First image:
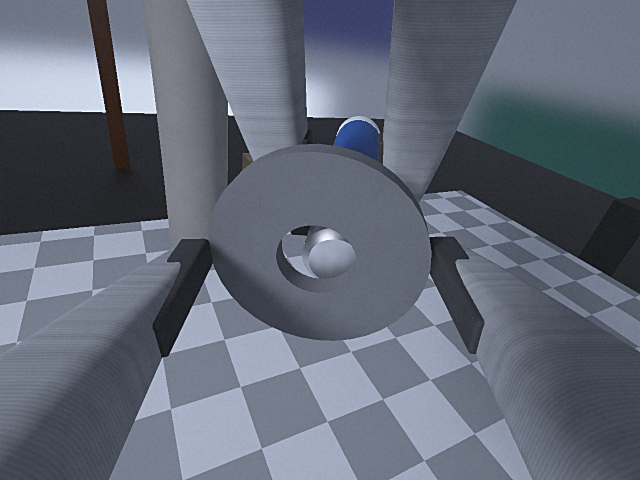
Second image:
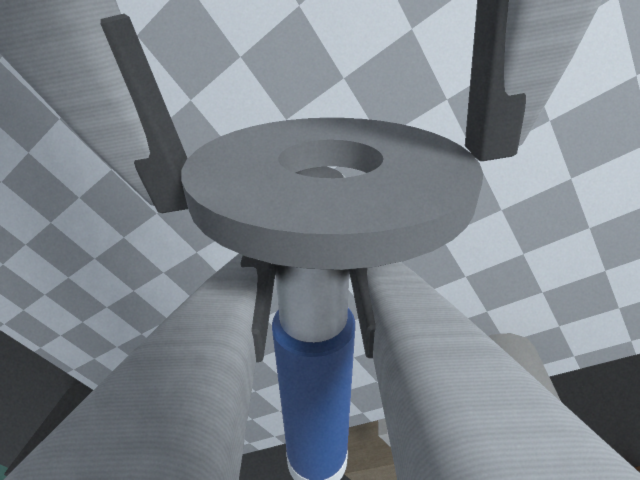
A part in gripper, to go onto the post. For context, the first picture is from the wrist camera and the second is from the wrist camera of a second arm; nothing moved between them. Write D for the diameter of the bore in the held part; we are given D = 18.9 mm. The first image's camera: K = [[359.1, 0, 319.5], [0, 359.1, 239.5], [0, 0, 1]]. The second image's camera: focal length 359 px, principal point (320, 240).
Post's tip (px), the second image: (309, 177)
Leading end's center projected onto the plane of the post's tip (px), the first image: (319, 247)
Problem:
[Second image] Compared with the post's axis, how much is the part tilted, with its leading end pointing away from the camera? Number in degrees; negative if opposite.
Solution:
0
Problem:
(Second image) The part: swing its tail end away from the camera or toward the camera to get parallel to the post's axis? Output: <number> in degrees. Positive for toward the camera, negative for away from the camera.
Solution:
0
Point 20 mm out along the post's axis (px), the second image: (307, 68)
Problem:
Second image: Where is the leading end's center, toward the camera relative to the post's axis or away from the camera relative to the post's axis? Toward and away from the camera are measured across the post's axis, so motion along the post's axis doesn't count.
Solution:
Toward
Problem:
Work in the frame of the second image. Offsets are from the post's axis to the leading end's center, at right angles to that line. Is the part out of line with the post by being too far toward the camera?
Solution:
Yes
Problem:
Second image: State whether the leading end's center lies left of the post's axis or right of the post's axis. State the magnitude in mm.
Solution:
4 mm right
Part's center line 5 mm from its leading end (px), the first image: (316, 259)
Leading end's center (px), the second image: (330, 185)
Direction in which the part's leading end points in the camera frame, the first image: [0.14, -0.51, 0.85]
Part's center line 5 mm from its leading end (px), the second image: (330, 160)
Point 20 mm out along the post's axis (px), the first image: (324, 318)
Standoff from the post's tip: 0 mm
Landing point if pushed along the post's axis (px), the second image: (330, 186)
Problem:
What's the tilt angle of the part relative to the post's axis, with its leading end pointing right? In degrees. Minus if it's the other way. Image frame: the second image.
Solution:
0
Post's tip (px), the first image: (334, 262)
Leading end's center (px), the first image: (319, 247)
